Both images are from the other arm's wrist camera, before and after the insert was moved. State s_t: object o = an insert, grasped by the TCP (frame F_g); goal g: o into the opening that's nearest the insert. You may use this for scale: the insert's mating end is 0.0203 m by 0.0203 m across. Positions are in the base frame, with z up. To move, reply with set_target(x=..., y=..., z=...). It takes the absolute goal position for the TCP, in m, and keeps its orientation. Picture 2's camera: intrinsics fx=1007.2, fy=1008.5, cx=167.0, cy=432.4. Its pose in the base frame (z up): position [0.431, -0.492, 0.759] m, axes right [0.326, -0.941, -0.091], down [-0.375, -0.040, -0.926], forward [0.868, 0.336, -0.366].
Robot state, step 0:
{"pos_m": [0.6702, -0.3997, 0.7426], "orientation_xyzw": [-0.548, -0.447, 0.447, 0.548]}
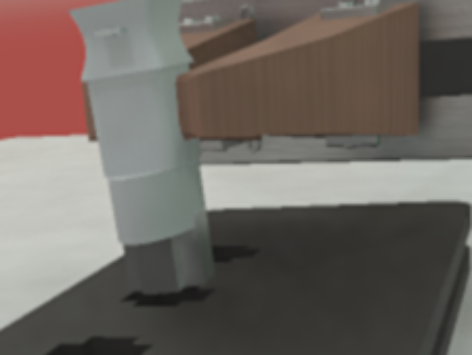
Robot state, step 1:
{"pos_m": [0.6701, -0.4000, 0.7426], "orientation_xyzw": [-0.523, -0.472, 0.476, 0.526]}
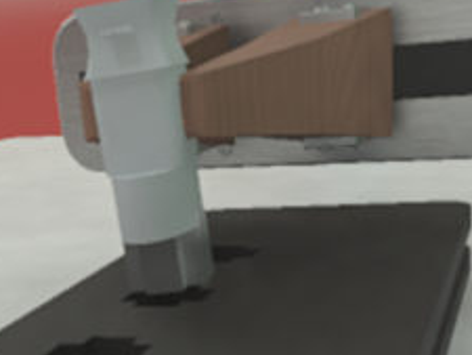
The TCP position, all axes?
[0.6701, -0.4000, 0.7426]
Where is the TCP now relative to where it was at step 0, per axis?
[-0.0001, -0.0003, 0.0000]
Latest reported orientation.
[-0.523, -0.472, 0.476, 0.526]
